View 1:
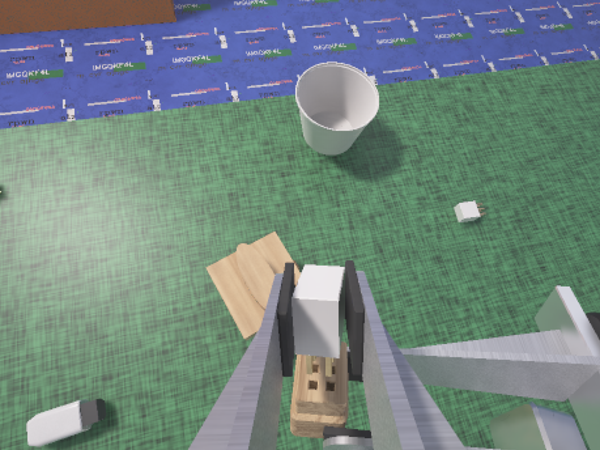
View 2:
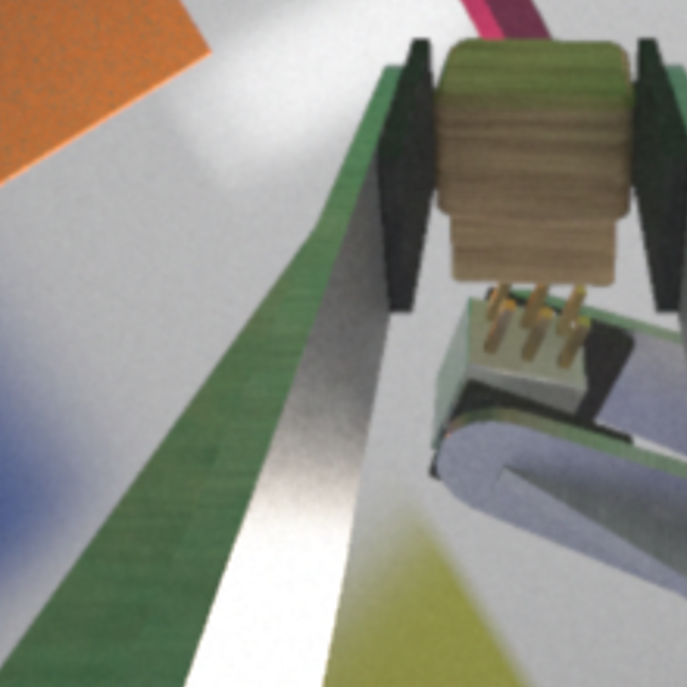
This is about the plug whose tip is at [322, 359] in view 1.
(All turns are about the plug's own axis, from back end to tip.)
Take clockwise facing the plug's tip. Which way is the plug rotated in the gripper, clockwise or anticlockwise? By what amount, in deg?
Anticlockwise, 10°
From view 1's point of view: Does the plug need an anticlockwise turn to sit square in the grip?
Yes
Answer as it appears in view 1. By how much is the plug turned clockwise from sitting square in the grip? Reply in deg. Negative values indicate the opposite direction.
10
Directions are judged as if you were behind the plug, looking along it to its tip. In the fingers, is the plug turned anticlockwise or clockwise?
Clockwise
